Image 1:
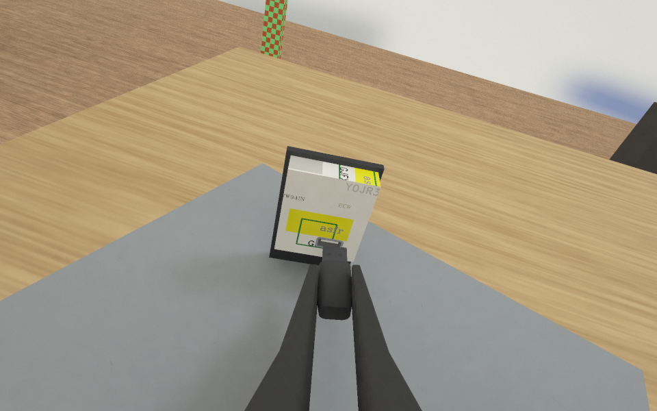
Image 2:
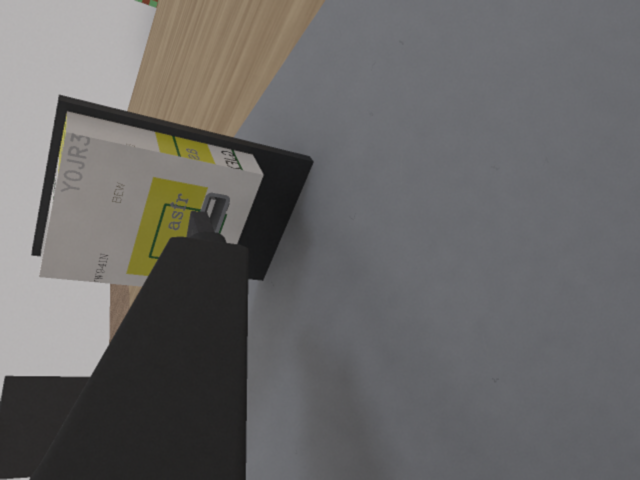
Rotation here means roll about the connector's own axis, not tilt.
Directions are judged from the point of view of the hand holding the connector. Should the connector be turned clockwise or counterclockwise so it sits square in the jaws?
counterclockwise
